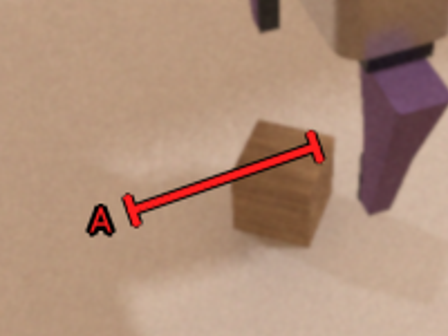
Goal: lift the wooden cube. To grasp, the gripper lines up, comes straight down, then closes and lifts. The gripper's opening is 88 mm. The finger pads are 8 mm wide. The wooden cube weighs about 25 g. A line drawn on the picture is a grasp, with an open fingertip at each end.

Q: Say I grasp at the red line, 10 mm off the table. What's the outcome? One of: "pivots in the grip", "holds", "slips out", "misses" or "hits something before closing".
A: slips out
